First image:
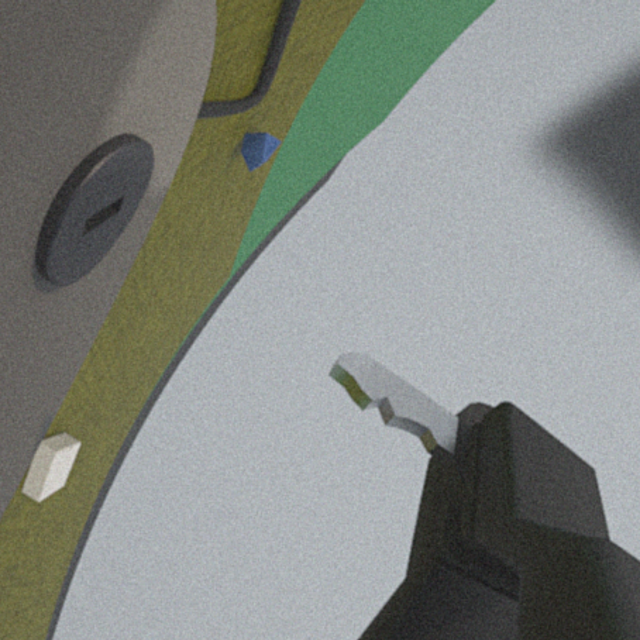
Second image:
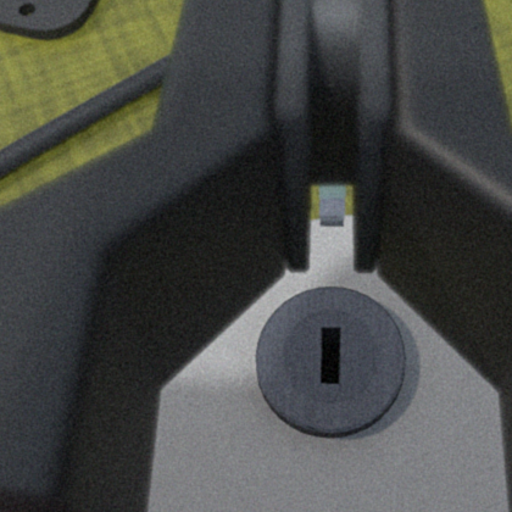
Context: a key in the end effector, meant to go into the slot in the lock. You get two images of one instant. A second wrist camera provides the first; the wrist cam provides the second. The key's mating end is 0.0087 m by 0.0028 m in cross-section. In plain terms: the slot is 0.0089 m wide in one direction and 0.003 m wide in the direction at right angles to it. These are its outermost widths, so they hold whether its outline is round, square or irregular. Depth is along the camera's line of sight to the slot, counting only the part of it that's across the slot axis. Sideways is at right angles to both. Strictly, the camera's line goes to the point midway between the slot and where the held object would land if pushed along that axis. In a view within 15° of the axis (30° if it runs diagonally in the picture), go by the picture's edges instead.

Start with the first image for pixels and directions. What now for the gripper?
It's lined up and straight, so push it straight in.
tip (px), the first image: [335, 363]
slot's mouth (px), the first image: [103, 215]
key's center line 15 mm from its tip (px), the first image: [415, 416]
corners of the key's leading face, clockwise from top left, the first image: [342, 352], [337, 363], [328, 374], [333, 364]
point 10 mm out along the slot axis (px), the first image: [152, 246]
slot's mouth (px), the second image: [330, 355]
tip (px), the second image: [332, 216]
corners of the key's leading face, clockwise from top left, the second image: [320, 207], [343, 207], [343, 226], [320, 226]
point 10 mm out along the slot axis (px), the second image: [331, 329]
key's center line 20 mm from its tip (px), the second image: [333, 120]
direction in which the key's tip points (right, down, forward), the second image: [-0.01, 0.62, 0.79]
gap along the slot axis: 43.0 mm
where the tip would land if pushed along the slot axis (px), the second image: [330, 354]
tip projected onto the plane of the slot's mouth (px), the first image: [103, 214]
